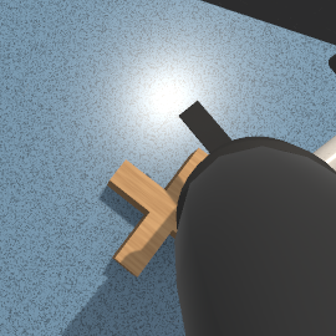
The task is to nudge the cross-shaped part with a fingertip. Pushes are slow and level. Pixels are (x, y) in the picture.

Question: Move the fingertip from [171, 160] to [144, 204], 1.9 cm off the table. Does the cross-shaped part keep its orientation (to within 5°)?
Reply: No

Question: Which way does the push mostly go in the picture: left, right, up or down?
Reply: down
